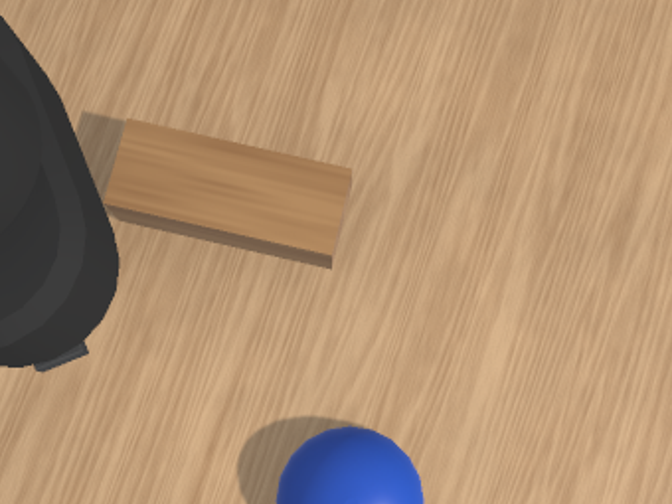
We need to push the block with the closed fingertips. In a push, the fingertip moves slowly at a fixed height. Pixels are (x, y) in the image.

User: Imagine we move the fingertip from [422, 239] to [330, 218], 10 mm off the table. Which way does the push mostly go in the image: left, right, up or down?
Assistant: left

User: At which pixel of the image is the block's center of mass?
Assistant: [232, 195]

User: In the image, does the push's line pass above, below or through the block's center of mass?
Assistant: Through it

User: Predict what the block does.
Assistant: It slides along with almost no turn.
